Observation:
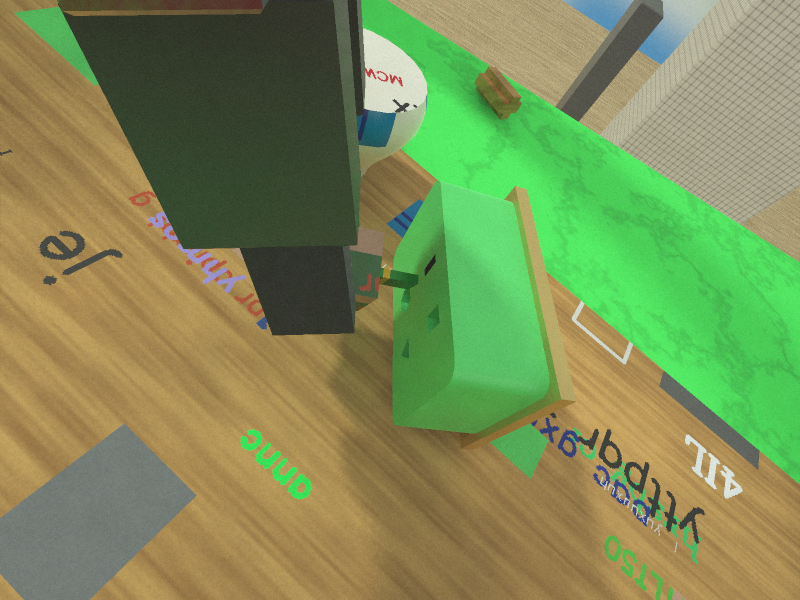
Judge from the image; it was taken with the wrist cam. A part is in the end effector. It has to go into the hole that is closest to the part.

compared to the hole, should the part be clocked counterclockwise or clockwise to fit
counterclockwise

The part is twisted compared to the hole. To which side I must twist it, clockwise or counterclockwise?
Counterclockwise

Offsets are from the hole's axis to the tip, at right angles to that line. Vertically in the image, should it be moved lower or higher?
Higher

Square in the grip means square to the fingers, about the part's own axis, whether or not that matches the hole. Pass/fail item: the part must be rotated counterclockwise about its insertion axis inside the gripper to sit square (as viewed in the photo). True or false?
True

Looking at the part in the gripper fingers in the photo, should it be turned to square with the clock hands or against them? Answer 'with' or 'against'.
against

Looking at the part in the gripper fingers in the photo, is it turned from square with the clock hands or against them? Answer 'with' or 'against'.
with
